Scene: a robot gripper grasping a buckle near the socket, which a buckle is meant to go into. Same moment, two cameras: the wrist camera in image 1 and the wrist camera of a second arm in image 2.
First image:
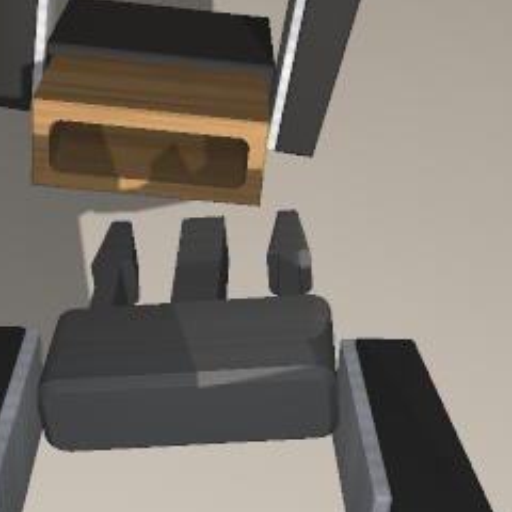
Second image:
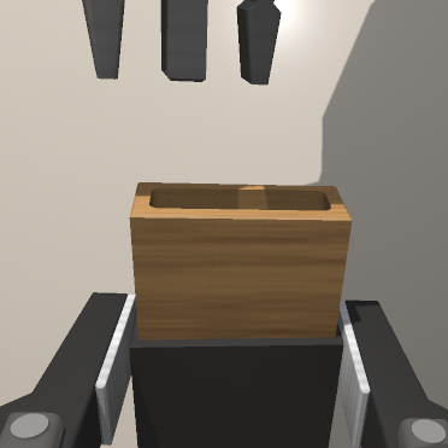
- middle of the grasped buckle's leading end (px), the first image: (206, 237)
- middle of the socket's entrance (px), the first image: (149, 155)
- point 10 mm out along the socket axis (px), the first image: (144, 181)
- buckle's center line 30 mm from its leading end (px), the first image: (192, 367)
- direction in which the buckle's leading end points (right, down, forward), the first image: [0.01, -0.56, 0.83]
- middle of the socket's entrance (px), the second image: (241, 199)
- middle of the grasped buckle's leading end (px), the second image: (183, 77)
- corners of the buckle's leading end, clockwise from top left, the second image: (95, 70), (256, 77), (268, 85), (97, 78)
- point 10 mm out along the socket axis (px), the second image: (243, 140)
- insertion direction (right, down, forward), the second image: [-0.07, 0.85, 0.53]
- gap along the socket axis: 18.1 mm
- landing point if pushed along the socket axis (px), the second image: (185, 188)
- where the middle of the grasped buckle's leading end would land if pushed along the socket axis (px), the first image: (208, 185)
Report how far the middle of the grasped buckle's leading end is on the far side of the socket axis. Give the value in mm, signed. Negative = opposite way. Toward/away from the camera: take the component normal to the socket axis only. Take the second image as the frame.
+3.8
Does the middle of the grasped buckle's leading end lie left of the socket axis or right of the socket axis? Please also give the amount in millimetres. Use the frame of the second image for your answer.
left, 9.4 mm
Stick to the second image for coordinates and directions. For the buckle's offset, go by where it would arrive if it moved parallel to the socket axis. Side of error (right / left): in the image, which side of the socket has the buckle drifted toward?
Left
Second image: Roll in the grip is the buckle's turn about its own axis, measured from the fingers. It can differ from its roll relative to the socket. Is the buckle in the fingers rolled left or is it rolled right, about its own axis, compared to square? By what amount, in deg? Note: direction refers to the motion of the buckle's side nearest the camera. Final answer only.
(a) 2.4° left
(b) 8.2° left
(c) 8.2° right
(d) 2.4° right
c
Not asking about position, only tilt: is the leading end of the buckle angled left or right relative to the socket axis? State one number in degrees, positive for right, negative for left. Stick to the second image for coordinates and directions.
-1.5
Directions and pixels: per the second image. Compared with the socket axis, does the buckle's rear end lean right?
yes
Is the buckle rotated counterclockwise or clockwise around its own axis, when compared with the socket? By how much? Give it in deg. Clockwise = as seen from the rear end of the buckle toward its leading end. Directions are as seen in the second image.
counterclockwise, 11.1°
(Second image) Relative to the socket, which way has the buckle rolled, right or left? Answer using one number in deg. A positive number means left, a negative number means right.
-11.1
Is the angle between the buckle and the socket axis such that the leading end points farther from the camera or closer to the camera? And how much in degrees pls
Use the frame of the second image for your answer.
closer, 3.7°
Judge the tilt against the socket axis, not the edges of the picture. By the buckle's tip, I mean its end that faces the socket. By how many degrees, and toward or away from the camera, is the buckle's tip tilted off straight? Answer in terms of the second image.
3.7 degrees, toward the camera.
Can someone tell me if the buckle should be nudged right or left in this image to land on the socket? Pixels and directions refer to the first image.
It should be nudged left.
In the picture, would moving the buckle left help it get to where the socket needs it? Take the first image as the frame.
Yes
